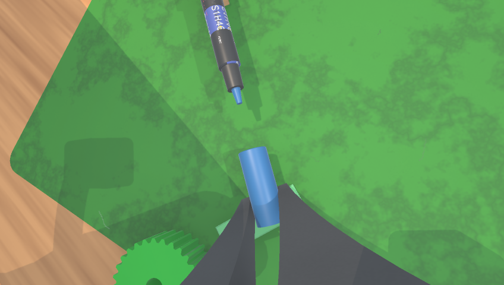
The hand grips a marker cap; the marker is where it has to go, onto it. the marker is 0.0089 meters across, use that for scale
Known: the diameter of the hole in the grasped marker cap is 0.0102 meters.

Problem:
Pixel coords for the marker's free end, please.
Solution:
(239, 103)

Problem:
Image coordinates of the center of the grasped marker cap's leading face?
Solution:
(252, 150)

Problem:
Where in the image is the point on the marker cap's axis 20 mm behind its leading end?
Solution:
(262, 190)

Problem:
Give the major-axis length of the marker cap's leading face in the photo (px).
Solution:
29

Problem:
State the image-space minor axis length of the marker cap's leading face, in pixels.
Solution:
4

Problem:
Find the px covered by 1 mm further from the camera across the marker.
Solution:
0.7

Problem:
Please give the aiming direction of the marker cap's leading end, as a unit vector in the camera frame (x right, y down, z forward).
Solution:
[-0.26, -0.95, 0.17]

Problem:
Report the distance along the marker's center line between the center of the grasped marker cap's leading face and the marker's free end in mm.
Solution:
22 mm

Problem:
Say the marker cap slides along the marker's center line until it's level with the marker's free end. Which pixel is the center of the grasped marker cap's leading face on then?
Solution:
(240, 108)

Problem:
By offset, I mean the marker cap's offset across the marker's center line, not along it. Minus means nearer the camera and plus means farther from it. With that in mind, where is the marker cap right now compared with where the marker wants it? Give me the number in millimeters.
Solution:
+8 mm

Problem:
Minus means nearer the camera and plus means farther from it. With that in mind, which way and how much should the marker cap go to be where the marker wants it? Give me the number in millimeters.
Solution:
-8 mm
